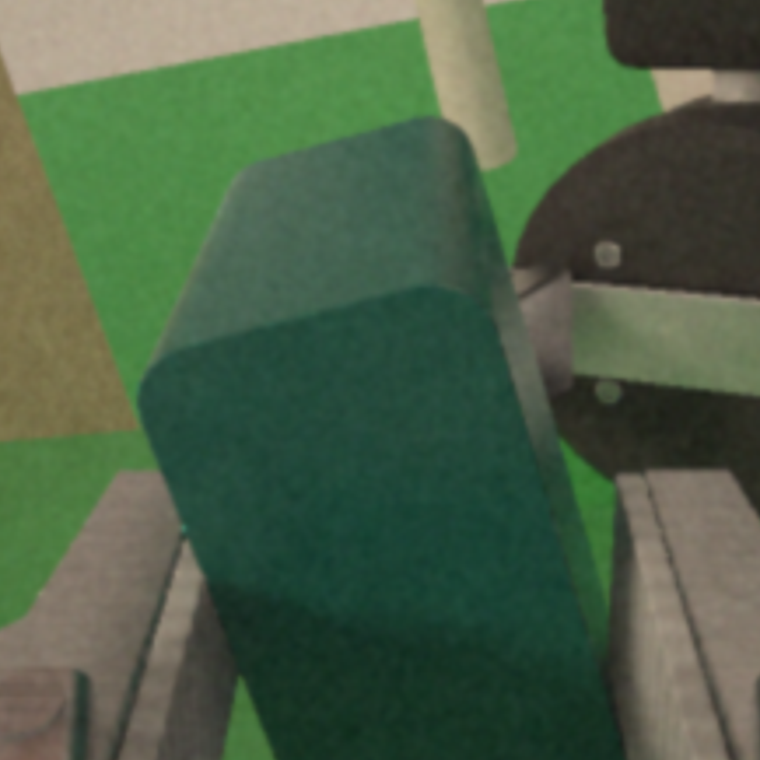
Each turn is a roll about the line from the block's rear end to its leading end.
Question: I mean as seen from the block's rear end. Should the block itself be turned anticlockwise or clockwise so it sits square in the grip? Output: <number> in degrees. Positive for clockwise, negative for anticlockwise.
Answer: 16
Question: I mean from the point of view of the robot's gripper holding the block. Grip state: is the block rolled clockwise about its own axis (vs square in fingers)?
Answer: No
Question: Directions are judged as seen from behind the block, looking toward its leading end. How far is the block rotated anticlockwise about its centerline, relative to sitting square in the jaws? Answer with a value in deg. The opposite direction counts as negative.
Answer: 16
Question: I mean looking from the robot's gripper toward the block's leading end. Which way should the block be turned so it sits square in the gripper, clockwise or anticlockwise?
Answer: Clockwise
